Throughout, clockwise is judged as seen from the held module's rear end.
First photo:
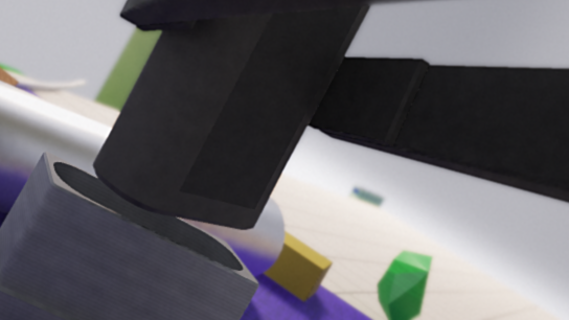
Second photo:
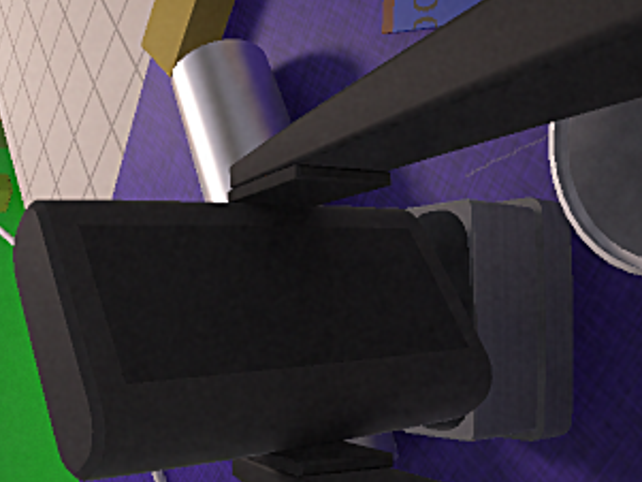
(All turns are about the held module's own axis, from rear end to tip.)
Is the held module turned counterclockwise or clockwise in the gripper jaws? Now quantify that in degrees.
Counterclockwise, 31.9°

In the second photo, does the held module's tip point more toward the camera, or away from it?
Away
